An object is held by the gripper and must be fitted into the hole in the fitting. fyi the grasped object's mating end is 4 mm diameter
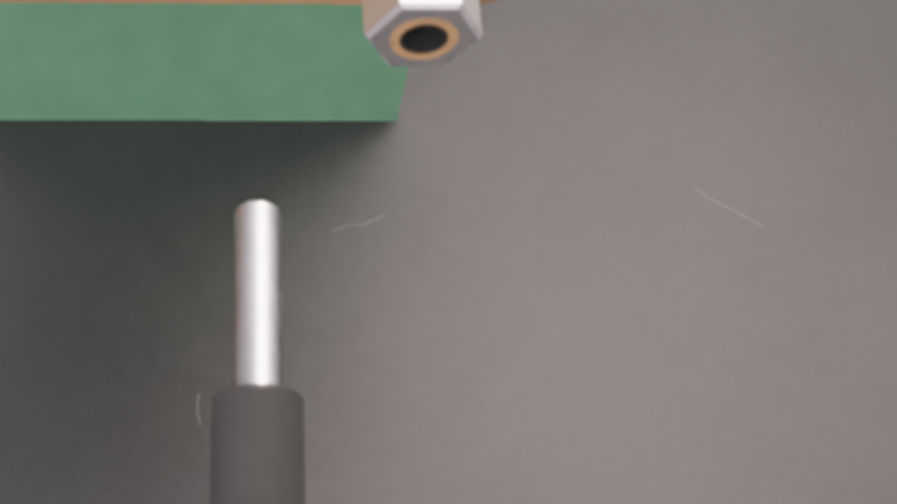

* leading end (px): (257, 207)
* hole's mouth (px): (423, 39)
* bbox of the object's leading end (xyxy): [241, 199, 273, 215]
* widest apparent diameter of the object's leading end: 32 px
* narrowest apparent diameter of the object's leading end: 16 px
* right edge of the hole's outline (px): (448, 37)
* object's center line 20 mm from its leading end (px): (257, 424)
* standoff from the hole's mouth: 14.9 mm
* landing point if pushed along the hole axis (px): (254, 65)
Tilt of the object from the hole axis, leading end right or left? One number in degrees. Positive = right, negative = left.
1
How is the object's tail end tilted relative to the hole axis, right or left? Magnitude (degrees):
left, 1 deg
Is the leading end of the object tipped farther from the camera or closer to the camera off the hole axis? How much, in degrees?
0 deg
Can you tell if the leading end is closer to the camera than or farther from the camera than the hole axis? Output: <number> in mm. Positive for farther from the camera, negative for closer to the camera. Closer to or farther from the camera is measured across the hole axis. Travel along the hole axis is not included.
2.3
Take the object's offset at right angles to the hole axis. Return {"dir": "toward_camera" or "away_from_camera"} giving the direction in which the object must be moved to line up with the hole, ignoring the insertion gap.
{"dir": "toward_camera"}
